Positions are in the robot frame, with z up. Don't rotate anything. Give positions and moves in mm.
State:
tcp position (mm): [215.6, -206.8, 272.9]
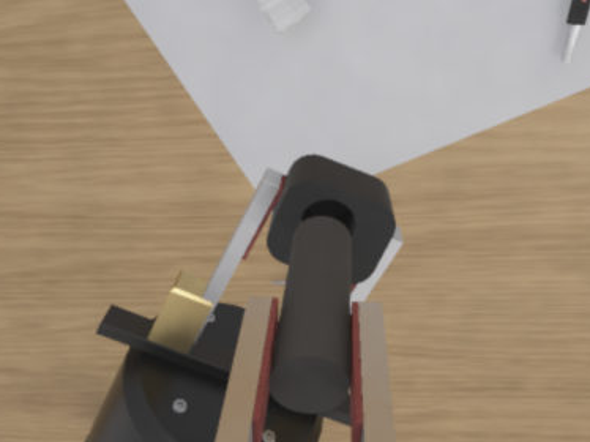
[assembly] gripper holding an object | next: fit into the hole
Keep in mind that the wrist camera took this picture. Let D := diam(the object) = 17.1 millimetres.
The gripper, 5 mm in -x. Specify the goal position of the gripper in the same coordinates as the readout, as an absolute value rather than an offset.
[210.6, -206.8, 272.9]
